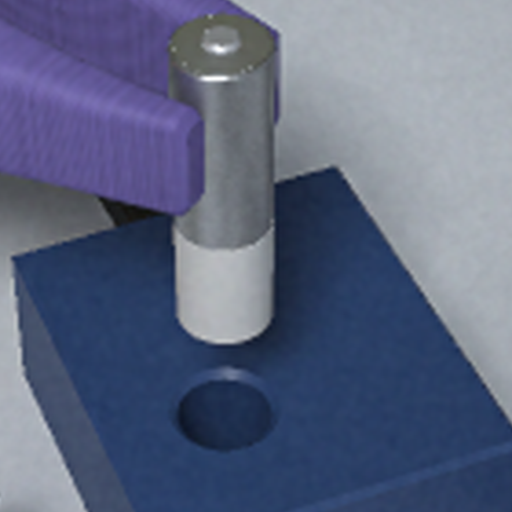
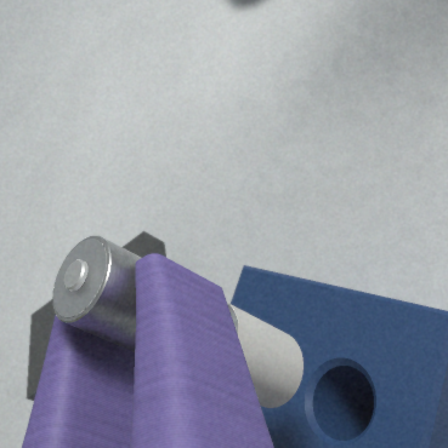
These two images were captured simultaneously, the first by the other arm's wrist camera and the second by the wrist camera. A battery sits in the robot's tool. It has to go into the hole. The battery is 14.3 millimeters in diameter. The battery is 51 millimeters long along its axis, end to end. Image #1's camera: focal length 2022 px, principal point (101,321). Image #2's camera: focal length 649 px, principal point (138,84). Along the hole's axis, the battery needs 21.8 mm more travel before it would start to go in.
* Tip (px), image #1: (225,311)
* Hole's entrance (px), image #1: (224,408)
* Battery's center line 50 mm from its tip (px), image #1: (221,44)
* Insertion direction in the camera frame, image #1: [0.04, 0.70, 0.72]
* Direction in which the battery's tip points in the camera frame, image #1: [0.05, 0.70, 0.71]
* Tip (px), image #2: (274,369)
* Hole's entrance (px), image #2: (338,400)
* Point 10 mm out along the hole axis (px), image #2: (310,386)
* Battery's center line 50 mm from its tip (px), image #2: (79,276)
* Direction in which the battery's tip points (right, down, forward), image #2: [0.72, 0.50, 0.48]
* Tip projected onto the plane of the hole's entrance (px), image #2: (338,400)
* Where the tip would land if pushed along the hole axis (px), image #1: (225,408)
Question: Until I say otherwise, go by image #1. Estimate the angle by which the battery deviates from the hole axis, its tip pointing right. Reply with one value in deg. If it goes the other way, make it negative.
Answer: 1
